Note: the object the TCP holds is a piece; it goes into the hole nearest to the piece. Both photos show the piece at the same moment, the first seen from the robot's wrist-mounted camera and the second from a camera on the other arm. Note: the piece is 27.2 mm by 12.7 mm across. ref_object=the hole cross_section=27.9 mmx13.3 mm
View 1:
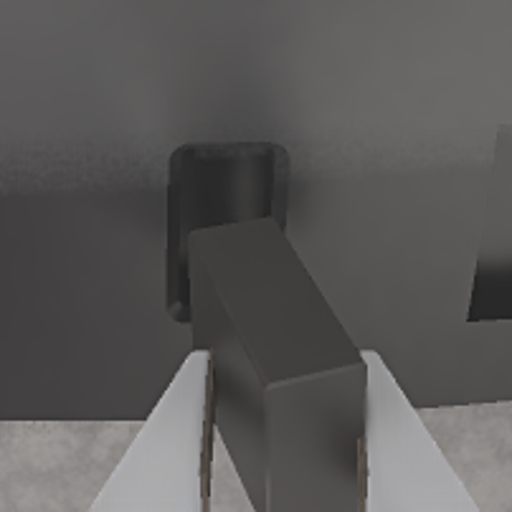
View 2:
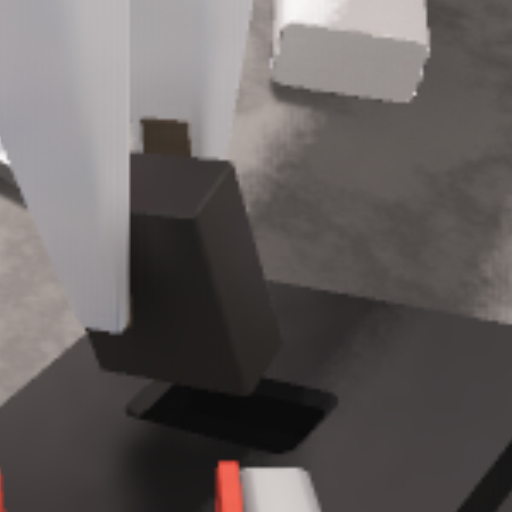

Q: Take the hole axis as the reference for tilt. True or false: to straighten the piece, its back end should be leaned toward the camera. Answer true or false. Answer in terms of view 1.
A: true
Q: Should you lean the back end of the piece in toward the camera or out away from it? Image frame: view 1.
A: toward
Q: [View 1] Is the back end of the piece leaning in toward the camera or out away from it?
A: away
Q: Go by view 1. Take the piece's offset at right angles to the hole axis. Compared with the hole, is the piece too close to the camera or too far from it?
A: Too far
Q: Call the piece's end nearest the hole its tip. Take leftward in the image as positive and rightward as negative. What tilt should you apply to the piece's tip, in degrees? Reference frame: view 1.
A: -11°
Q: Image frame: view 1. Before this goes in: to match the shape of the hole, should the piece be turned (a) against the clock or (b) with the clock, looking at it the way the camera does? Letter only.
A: b
